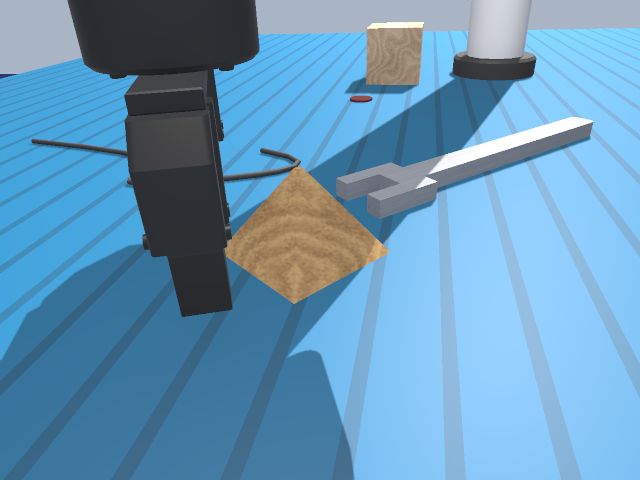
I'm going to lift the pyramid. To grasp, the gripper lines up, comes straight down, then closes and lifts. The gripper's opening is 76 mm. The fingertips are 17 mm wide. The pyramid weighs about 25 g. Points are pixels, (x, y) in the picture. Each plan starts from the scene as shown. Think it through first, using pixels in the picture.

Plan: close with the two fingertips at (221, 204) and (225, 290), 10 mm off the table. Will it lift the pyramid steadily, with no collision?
Way in: clear.
The fingers overlap it by 3 mm from their tips.
They meet a corner or a slope.
That's too steep for friction to hold.
Answer: No

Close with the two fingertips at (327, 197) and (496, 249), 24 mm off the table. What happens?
Way in: a finger hits the pyramid at (300, 170).
Answer: A finger hits the pyramid on the way in.
